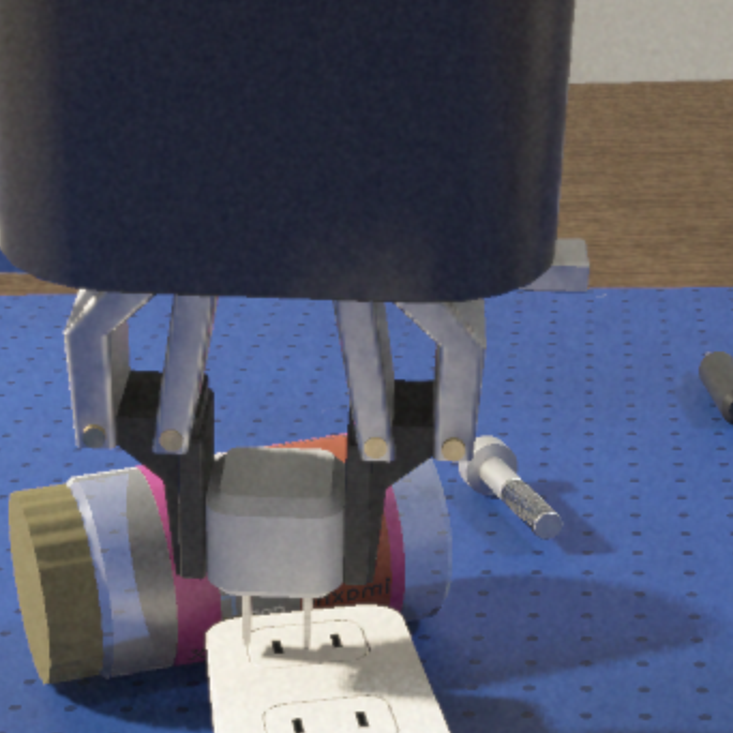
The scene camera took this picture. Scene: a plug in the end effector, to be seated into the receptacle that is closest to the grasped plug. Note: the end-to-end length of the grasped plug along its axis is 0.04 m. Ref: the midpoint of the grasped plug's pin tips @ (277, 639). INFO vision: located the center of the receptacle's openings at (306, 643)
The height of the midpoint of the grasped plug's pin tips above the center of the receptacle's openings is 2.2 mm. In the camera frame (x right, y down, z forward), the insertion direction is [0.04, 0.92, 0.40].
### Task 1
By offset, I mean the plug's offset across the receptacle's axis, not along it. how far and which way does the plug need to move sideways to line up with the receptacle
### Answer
6 mm right
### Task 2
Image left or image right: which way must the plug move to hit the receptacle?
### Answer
Image right
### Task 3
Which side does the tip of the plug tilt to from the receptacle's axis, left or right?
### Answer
Left
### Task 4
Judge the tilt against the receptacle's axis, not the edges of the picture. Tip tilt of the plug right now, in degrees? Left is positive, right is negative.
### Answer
+3°
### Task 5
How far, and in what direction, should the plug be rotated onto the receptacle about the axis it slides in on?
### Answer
11 degrees counterclockwise
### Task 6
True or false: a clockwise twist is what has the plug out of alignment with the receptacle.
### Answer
True
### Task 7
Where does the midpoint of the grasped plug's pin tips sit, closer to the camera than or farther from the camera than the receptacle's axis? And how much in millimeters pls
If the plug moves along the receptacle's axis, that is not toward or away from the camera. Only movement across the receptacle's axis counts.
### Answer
Closer, 2 mm
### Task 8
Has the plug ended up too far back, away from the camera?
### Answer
No
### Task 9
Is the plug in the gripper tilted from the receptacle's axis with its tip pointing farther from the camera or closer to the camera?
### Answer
Farther
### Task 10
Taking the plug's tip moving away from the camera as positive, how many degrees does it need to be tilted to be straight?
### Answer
-8°
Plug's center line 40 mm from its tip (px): (277, 473)
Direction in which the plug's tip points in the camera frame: [-0.02, 0.86, 0.52]
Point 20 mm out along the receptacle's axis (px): (301, 557)
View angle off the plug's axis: 57 degrees
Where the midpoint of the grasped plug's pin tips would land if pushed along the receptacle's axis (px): (278, 649)
